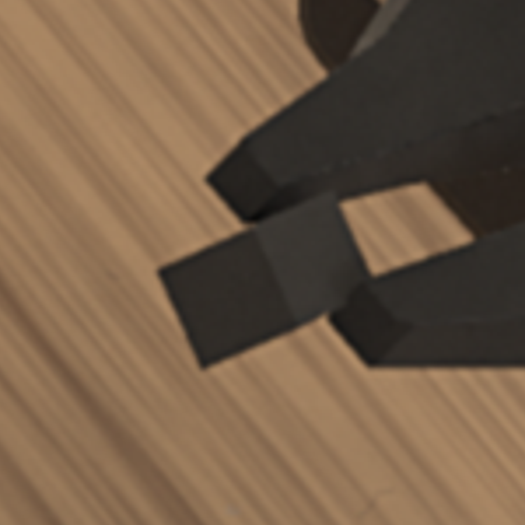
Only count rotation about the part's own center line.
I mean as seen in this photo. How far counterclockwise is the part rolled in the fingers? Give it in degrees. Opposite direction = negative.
-19
